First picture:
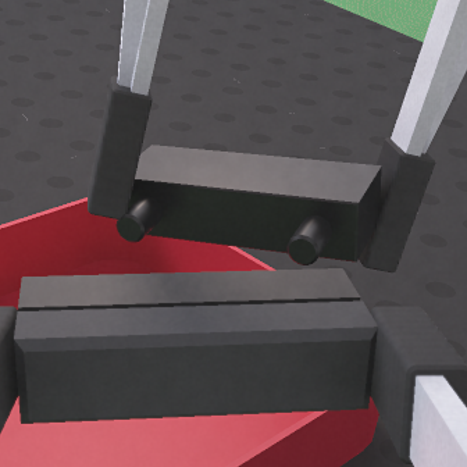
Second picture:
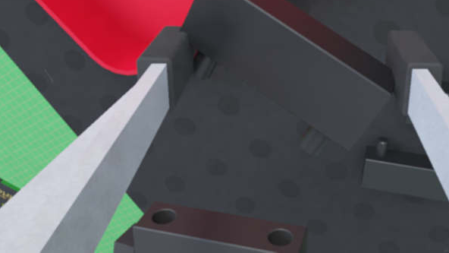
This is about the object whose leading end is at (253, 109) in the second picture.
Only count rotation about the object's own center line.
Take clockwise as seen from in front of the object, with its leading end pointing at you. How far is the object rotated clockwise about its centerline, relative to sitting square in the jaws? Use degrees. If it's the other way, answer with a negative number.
-20
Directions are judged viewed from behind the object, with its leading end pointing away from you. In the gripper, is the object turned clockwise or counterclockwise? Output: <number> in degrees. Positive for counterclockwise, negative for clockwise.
-20
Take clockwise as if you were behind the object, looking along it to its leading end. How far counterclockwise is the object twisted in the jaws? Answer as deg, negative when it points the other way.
-20
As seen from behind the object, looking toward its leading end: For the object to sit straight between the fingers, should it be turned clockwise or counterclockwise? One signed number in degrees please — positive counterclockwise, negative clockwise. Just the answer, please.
+20
